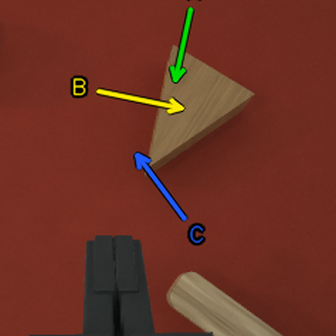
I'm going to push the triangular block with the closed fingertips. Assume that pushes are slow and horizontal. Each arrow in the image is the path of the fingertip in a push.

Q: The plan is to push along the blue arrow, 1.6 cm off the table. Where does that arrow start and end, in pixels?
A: From (184, 218) to (137, 155)

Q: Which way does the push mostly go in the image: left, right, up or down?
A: up

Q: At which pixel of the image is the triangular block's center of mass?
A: (188, 109)

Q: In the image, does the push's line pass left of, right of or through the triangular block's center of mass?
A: Left of it

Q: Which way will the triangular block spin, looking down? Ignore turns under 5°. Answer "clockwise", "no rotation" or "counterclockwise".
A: clockwise
